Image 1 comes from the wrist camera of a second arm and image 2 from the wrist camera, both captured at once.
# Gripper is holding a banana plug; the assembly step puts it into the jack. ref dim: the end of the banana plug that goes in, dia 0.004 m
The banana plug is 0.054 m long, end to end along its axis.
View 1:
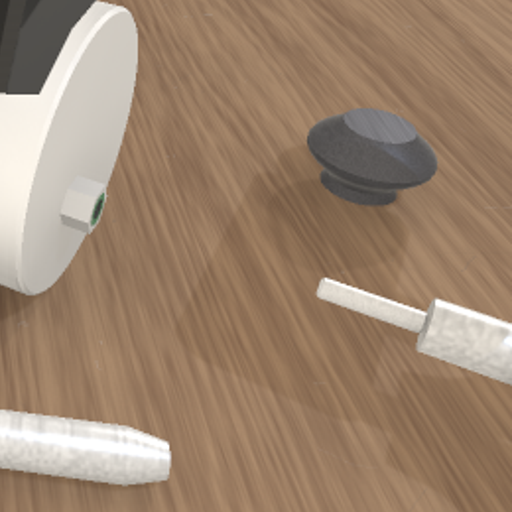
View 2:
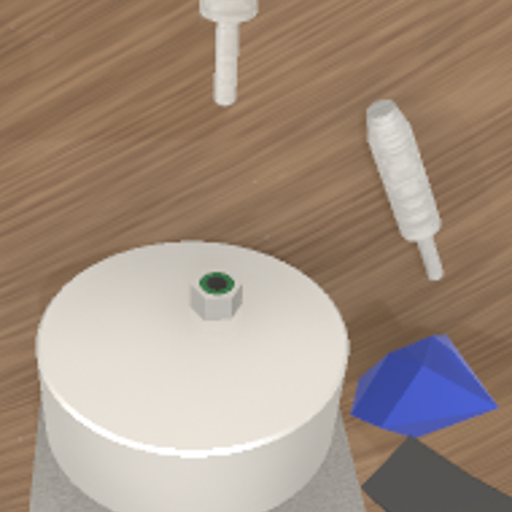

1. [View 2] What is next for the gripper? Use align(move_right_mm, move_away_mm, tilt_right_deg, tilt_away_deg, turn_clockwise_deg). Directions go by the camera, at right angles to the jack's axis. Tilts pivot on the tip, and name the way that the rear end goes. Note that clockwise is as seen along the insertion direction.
align(0.0, 0.0, 0, 0, 0)
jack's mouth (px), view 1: x=97, y=209
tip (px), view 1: x=318, y=286
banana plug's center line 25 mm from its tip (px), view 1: x=470, y=339
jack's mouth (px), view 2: x=216, y=283
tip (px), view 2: x=224, y=102
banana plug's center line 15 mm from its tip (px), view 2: x=227, y=27
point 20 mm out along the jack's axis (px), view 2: x=220, y=206
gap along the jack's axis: 43.6 mm
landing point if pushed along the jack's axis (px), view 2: x=217, y=283
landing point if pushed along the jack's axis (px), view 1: x=97, y=209
